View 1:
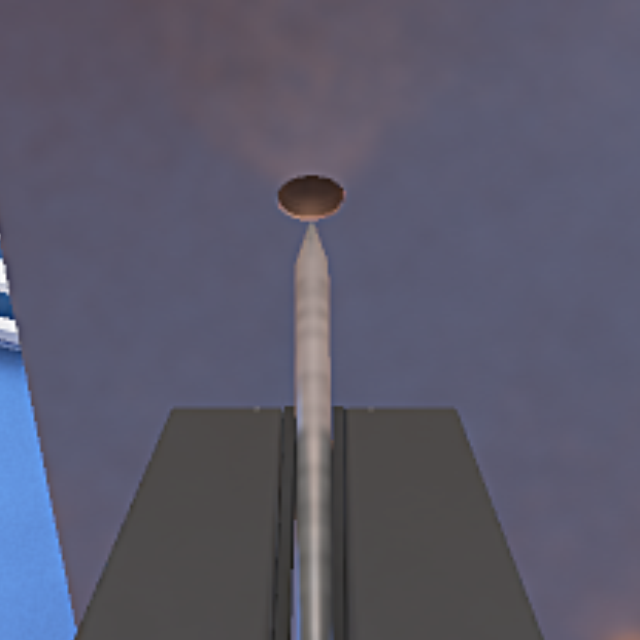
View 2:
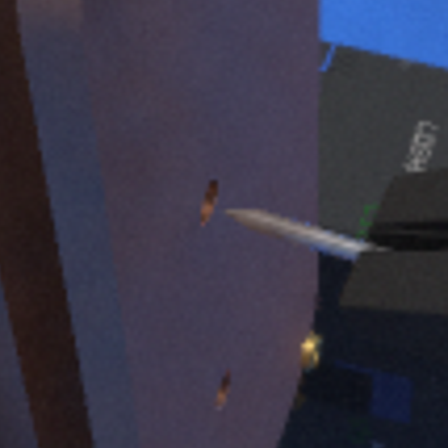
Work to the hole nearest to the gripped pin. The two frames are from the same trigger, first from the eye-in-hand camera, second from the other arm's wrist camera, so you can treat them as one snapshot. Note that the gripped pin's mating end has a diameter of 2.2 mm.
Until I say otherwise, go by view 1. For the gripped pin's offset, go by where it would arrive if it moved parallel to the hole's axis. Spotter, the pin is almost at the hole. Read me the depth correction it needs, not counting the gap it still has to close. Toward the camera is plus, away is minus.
+1.0 mm

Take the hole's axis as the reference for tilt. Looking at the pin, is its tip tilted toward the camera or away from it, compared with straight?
toward

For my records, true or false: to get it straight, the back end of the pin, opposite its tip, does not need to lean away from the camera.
True
